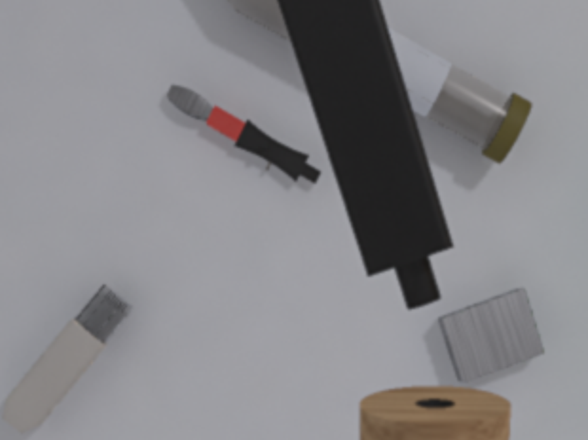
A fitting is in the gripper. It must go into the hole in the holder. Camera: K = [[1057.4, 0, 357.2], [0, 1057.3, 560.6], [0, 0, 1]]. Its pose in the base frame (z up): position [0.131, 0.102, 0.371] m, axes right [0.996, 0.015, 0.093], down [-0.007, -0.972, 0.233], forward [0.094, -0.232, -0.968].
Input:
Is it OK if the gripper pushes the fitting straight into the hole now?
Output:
Not yet. Swing the fitting's rear end 19° to the right and 4° nearer to the camera, pivoting on its leading end. Move the fitting 1 mm to the right and 3 mm nearer to the camera. Then slide it straight in.
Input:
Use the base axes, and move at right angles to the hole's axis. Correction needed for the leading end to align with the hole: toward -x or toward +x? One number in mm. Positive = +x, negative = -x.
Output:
1
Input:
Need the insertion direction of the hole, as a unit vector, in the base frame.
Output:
[0.04, -0.99, -0.16]
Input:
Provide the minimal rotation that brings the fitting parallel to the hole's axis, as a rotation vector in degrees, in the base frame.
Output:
[7, 3, -18]
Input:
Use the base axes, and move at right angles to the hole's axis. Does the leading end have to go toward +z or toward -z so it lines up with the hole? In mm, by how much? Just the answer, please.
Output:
+z, 3 mm
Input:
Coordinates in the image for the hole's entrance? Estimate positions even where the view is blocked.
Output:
(435, 403)
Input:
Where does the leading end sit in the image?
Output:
(424, 304)
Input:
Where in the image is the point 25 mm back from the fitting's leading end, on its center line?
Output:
(348, 62)
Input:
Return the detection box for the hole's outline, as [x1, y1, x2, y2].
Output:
[414, 398, 455, 408]
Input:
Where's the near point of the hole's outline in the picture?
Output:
(435, 408)
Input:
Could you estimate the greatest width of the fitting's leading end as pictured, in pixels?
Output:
36 px
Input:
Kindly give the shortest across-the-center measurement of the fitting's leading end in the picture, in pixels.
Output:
3 px
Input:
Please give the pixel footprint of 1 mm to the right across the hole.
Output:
9.2
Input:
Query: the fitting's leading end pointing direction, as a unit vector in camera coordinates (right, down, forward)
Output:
[0.32, 0.90, 0.28]
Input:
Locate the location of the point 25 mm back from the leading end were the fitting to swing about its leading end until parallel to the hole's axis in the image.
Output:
(428, 45)
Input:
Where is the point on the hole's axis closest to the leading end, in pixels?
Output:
(437, 308)
